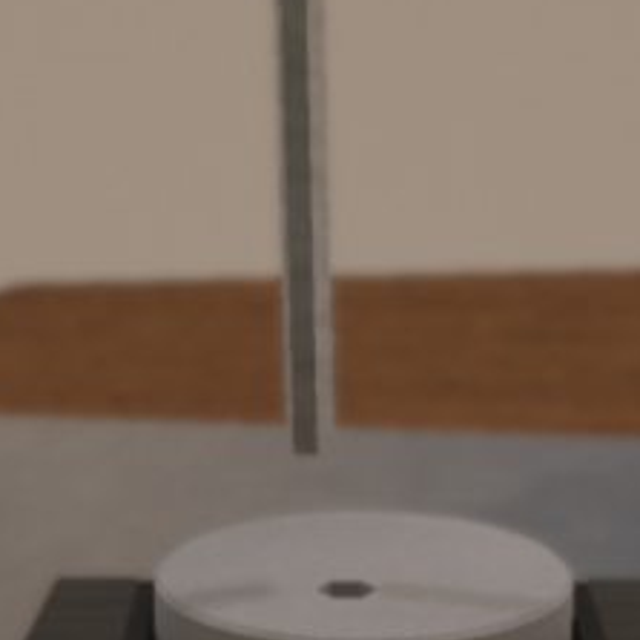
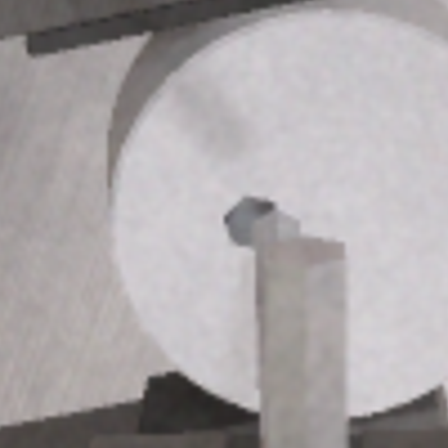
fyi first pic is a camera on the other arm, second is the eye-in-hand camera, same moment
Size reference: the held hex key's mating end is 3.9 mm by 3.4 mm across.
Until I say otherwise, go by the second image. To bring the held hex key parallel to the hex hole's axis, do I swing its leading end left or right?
Left
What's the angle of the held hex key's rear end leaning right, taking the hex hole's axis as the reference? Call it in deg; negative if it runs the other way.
-3
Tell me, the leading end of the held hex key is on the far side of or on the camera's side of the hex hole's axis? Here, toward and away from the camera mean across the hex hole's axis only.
Camera's side
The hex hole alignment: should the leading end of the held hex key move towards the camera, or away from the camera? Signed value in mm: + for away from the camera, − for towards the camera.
2.9
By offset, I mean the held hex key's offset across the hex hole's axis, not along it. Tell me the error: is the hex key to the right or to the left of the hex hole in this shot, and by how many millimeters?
To the right, 1.7 millimeters
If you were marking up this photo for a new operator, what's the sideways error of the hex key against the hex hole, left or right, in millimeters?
Right, 1.7 mm
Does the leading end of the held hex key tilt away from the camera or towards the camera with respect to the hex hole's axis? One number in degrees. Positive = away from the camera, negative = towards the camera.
1
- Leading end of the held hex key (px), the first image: [310, 451]
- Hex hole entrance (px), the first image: [346, 589]
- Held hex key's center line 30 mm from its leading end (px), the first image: [300, 60]
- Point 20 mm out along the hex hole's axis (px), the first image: [347, 339]
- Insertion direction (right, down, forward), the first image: [0.00, 0.98, 0.22]
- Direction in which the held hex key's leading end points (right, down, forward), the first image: [0.02, 0.96, 0.27]
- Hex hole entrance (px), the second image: [252, 222]
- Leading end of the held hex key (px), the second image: [276, 232]
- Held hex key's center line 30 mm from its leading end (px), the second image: [285, 394]
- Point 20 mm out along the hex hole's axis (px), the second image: [269, 320]
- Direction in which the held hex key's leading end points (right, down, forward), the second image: [-0.02, -0.30, 0.95]
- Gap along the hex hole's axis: 10.8 mm
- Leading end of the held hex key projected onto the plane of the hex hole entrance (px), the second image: [267, 184]
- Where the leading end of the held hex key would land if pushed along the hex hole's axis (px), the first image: [311, 582]
